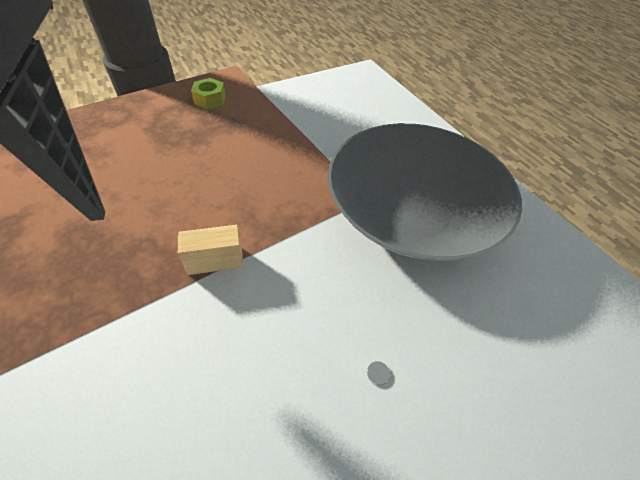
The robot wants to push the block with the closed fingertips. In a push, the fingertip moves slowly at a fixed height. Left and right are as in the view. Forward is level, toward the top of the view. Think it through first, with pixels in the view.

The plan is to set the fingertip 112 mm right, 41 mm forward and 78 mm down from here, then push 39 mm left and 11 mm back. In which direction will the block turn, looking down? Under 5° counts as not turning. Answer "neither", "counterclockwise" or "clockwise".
Center of mass: [212, 250]
Path: [271, 241] to [227, 249]
The line of the push goes through the center of mass.
That leaves almost no lever to turn it.
Answer: neither
